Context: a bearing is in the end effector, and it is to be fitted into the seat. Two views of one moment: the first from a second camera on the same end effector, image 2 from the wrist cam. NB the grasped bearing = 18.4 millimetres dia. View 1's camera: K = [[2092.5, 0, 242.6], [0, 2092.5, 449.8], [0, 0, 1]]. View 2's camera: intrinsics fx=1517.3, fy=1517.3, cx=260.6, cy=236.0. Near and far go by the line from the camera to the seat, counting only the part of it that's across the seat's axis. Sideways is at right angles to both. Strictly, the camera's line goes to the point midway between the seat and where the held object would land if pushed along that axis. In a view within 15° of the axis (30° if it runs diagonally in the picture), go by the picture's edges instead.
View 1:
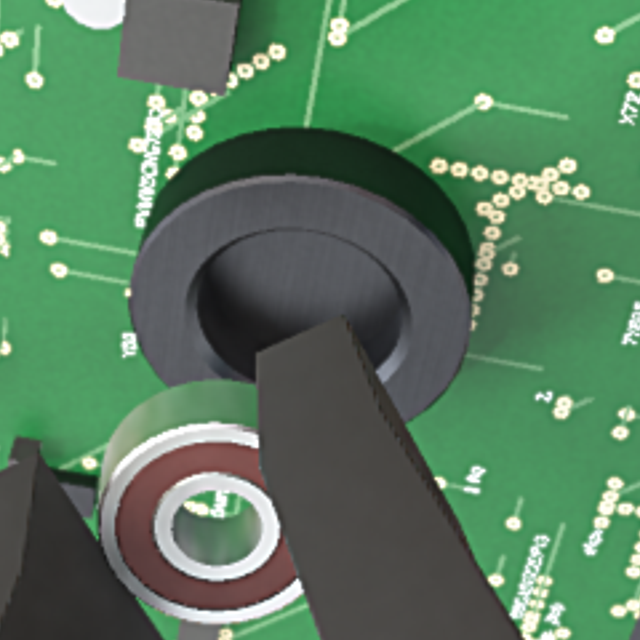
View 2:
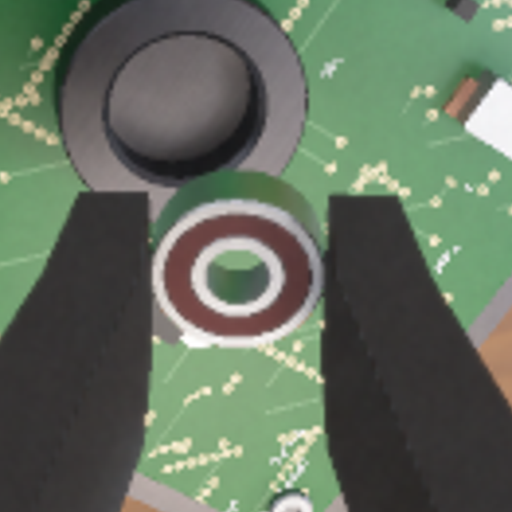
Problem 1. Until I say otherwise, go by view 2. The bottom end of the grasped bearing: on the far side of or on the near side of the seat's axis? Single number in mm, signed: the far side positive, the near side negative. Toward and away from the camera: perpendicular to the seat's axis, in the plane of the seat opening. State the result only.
5.6
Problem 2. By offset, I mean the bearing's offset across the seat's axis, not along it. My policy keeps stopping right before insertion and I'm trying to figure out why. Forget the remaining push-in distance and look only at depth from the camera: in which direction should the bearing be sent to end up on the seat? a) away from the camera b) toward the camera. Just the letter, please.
b
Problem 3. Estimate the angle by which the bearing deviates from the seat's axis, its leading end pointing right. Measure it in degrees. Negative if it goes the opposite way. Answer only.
13
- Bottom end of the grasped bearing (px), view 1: [217, 481]
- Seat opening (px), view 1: [297, 320]
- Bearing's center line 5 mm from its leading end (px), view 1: [217, 515]
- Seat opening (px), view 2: [186, 111]
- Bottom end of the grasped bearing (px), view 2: [238, 243]
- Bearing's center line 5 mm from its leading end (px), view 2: [237, 268]
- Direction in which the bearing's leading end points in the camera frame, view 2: [-0.01, -0.52, 0.85]
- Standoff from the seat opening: 26.2 mm
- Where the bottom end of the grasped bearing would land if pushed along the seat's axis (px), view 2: [195, 153]
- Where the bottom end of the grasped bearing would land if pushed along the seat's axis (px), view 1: [258, 278]
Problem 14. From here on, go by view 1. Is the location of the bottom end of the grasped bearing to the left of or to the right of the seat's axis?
Left
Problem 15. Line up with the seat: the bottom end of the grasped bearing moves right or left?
Right
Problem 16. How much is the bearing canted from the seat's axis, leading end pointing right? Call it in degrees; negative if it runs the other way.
-6
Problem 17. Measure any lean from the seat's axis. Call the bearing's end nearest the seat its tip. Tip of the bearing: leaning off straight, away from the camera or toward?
Away
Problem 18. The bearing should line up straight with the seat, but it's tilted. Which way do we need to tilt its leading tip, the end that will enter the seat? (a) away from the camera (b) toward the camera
b
